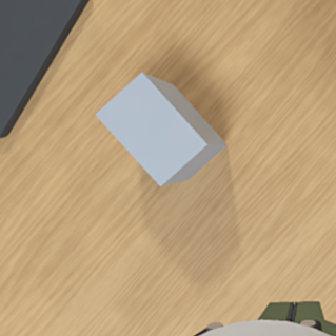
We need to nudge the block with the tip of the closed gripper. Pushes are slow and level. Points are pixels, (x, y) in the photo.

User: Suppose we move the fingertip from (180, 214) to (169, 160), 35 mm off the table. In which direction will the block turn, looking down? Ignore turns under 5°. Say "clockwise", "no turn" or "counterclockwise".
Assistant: no turn
